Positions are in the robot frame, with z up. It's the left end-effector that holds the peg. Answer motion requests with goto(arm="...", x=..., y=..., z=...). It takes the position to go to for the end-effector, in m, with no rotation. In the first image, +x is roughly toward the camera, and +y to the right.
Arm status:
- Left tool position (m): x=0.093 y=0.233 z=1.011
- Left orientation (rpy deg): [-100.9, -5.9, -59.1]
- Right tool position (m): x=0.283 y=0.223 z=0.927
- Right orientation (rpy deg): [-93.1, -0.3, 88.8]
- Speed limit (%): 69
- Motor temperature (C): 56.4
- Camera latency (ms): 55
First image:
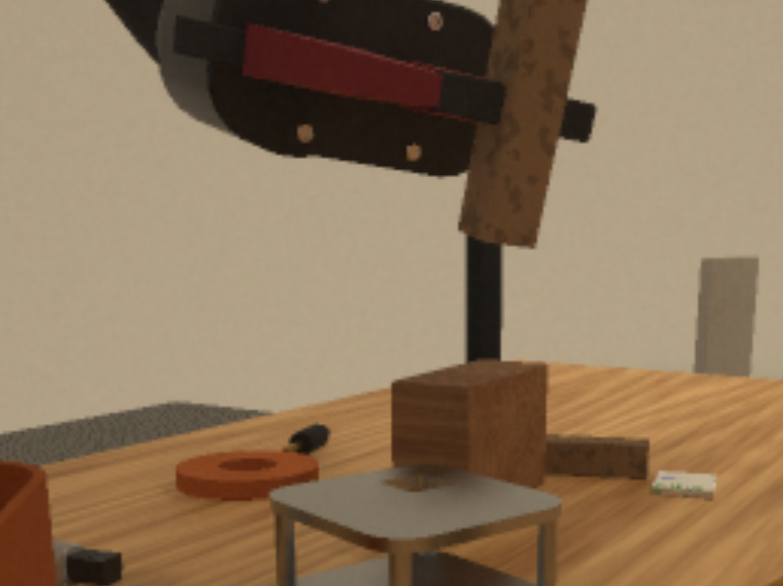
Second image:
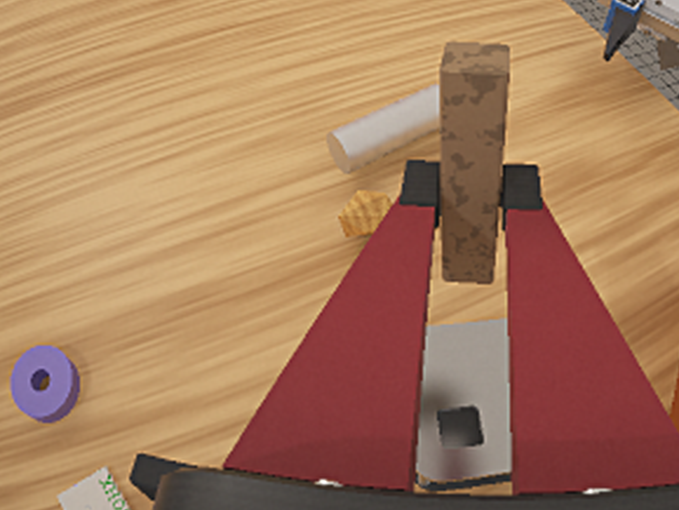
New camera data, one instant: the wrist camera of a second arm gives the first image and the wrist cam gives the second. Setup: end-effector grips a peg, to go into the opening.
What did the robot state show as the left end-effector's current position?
x=0.093 y=0.233 z=1.011
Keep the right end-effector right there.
goto(arm="right", x=0.283, y=0.223, z=0.927)
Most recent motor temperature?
56.4 C
